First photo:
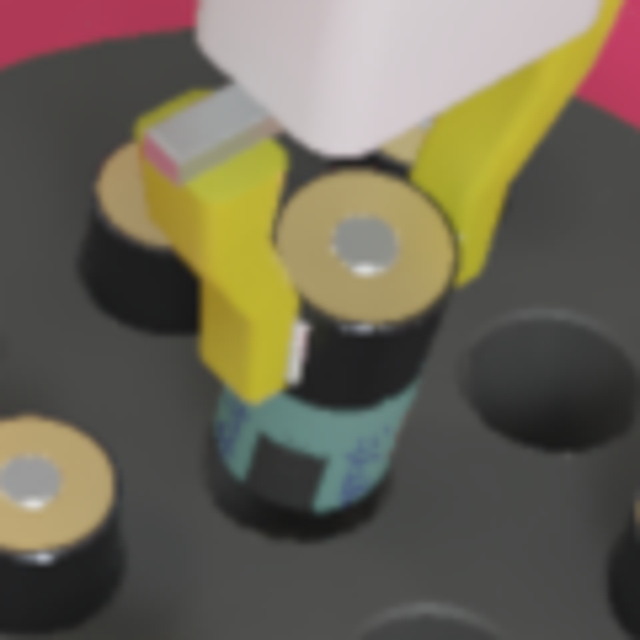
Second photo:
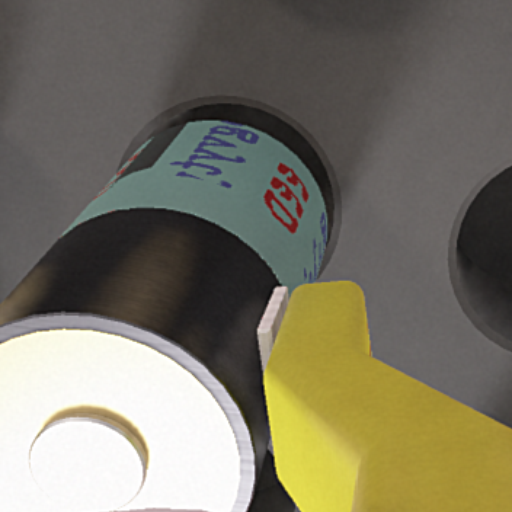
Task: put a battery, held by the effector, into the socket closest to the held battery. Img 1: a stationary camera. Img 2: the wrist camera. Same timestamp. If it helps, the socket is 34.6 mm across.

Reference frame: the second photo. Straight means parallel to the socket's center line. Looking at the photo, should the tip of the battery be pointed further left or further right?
It should be pointed further left.
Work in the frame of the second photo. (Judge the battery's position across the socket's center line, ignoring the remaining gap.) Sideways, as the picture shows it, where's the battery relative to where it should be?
Too far right
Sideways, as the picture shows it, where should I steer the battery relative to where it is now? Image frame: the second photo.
Further left
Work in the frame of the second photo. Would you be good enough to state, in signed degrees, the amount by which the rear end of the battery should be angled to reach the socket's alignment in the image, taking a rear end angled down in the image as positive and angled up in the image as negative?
-10°
